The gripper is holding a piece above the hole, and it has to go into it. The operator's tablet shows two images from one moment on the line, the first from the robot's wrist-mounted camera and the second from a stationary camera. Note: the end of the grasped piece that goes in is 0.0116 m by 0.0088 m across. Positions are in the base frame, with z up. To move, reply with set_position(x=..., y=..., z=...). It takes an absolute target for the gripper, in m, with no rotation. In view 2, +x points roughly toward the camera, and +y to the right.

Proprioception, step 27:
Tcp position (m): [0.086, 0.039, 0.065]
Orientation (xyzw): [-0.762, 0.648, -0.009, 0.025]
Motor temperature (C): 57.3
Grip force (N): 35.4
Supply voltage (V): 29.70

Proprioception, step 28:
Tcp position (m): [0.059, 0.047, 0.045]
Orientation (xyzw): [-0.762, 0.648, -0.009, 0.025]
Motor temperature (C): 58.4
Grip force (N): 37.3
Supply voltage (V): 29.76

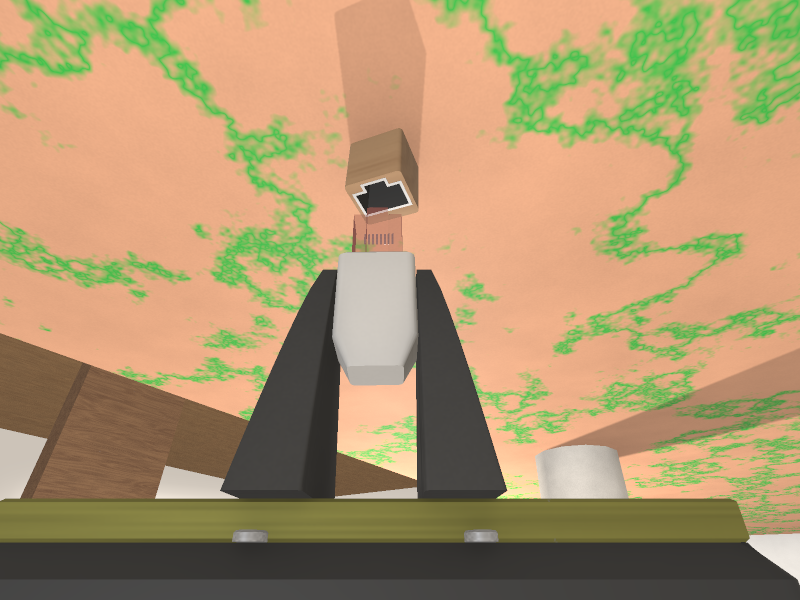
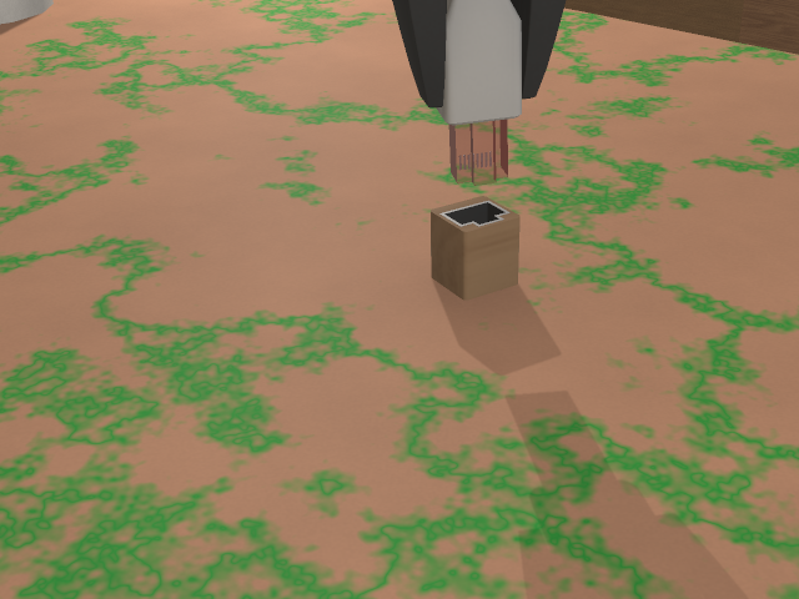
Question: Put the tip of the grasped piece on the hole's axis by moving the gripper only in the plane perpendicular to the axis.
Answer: set_position(x=0.058, y=0.046, z=0.045)
